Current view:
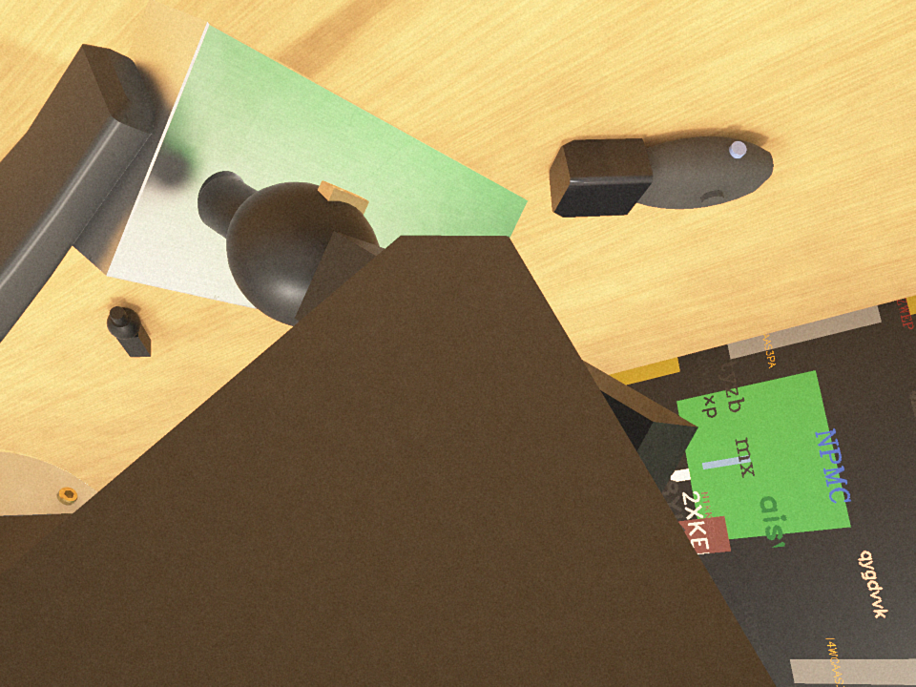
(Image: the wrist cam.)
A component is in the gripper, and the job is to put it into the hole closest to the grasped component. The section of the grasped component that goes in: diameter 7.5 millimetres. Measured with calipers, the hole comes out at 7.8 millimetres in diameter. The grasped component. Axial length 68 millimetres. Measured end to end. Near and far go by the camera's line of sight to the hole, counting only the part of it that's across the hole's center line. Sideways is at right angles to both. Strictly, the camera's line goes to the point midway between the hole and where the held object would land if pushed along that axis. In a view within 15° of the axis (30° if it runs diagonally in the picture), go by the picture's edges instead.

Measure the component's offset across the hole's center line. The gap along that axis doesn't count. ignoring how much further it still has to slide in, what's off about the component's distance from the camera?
it's too close

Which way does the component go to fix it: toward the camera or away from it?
Away from the camera, 4 mm.

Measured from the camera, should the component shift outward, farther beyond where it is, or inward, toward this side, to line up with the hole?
Outward

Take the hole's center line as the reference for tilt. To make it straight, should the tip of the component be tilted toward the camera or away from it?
The tip should be tilted 2° away from the camera.

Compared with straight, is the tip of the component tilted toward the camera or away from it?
The tip is tilted 2° toward the camera.

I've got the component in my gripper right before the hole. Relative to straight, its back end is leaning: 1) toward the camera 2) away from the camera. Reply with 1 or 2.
2
